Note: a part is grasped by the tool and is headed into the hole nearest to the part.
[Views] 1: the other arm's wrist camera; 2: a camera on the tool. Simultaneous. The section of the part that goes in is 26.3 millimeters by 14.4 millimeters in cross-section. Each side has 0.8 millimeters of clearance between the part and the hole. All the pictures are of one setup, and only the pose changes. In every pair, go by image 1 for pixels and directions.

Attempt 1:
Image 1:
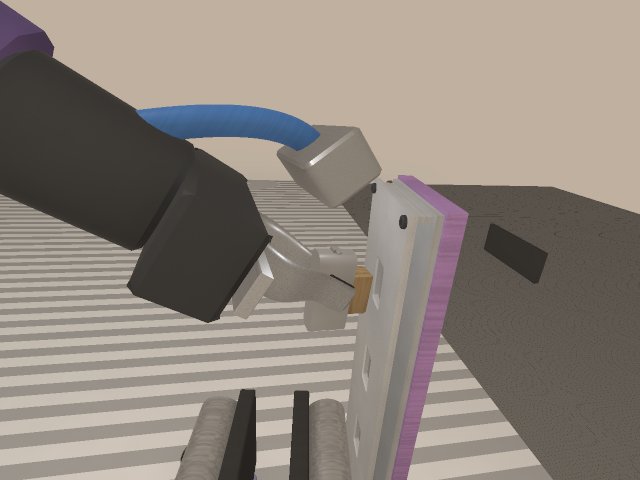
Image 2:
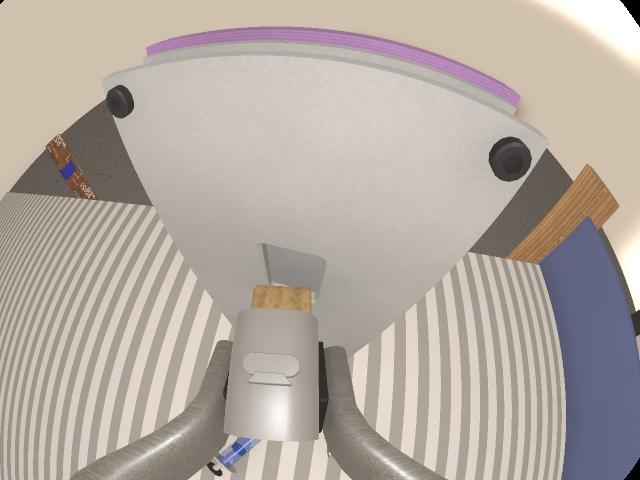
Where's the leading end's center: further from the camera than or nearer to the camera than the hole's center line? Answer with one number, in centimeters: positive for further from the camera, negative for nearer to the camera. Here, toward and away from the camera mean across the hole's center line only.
0.24
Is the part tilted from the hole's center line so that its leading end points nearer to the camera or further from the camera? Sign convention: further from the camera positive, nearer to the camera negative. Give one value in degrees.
13
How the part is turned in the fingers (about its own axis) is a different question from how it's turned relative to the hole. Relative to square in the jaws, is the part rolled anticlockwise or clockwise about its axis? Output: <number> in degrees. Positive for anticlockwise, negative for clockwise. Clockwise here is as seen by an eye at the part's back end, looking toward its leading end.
0
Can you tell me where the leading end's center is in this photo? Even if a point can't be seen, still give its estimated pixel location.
[364, 289]
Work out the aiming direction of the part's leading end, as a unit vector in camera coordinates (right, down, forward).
[0.95, 0.02, 0.32]

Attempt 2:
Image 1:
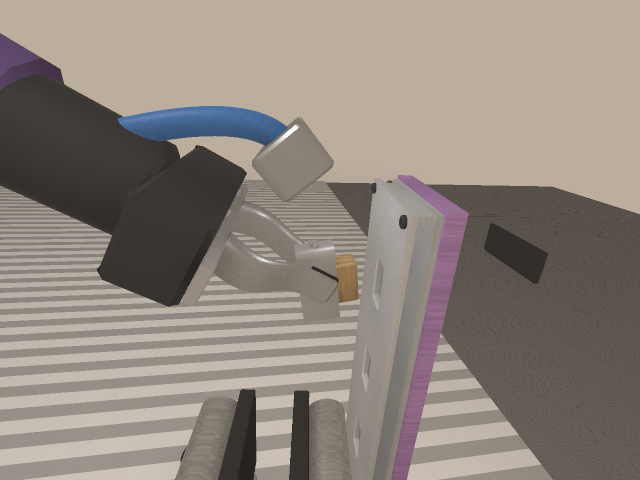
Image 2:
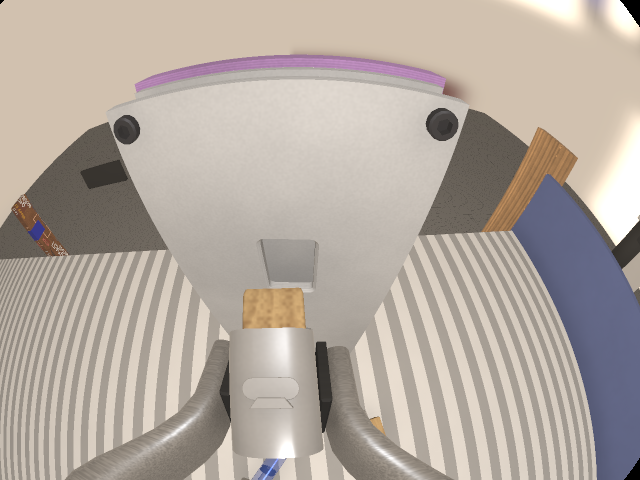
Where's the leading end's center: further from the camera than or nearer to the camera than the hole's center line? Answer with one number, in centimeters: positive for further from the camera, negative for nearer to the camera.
0.12
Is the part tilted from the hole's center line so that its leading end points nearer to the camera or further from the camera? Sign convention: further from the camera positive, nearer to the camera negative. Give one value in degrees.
0
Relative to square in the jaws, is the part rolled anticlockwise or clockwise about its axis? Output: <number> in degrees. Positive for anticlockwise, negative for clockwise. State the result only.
0
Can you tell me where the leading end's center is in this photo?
[354, 276]
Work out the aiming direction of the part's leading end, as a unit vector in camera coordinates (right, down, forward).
[0.98, -0.14, 0.11]

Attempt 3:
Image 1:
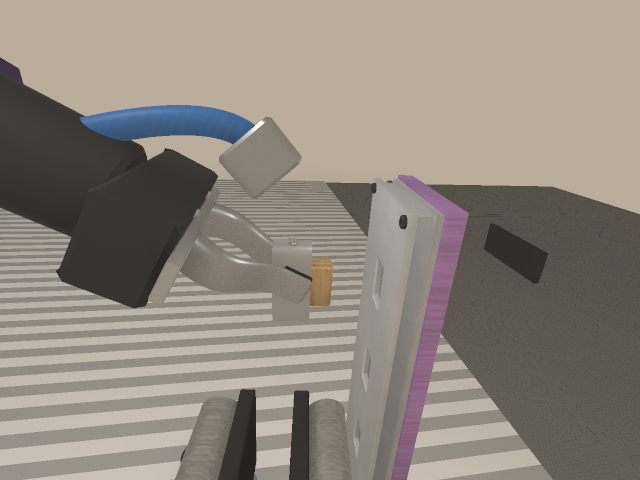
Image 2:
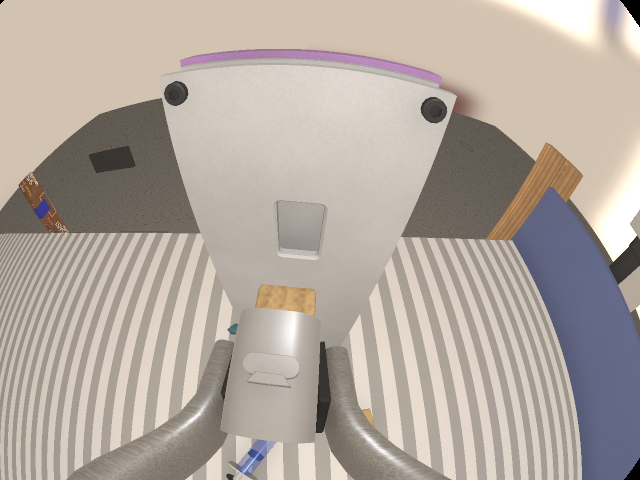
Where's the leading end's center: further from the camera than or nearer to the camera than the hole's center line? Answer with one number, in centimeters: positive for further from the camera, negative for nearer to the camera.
0.04
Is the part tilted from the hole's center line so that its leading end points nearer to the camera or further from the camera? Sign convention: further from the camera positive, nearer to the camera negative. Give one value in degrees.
0
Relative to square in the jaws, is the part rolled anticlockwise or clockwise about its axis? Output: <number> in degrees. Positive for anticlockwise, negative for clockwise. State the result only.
0
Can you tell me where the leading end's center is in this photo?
[330, 282]
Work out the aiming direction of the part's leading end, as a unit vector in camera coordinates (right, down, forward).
[1.00, 0.02, 0.09]

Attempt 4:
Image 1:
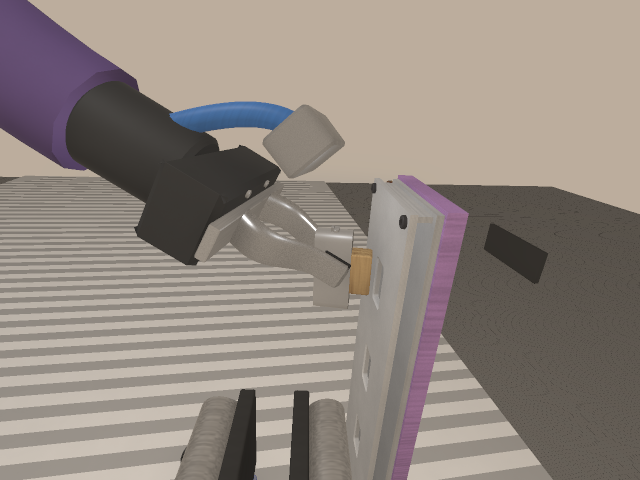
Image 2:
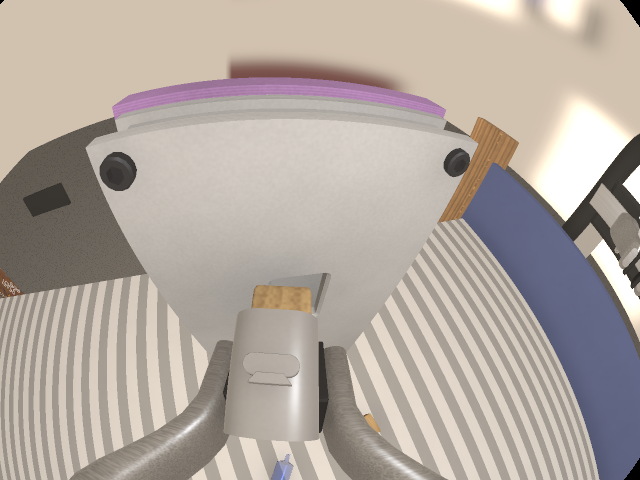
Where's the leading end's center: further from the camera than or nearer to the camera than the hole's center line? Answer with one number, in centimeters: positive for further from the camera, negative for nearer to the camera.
0.21
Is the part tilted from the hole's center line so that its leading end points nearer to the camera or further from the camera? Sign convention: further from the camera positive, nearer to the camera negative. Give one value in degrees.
-12
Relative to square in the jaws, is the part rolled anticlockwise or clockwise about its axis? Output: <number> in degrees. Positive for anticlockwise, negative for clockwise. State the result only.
0
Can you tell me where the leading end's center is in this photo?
[370, 272]
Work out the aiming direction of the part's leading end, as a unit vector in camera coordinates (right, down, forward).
[0.99, 0.08, -0.13]
